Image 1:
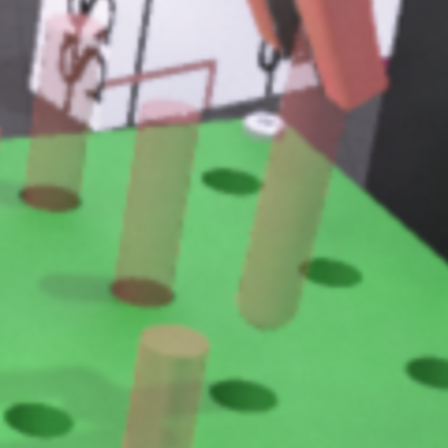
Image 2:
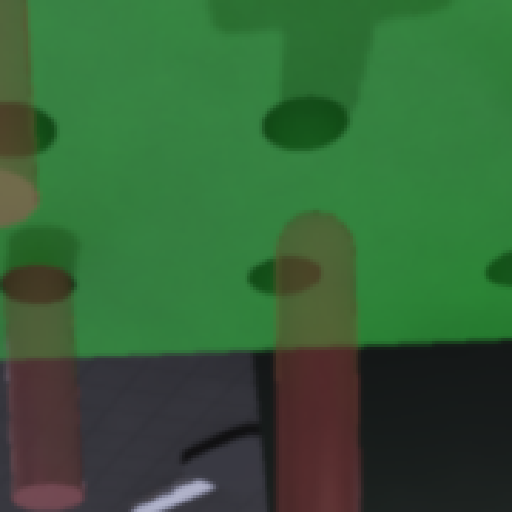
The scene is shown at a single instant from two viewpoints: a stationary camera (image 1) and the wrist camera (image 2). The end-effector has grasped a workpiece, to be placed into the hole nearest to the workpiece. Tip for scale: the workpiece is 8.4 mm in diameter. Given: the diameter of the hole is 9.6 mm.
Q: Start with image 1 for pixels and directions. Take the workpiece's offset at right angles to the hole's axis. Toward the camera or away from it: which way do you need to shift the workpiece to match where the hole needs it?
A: Toward
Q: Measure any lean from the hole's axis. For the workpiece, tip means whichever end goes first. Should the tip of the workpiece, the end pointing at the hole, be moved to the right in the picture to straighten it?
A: Yes
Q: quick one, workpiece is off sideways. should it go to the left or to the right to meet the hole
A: to the left
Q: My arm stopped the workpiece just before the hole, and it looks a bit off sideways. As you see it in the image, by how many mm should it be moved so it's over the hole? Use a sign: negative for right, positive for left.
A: +0.8 mm
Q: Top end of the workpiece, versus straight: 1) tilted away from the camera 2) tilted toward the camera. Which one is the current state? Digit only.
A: 2
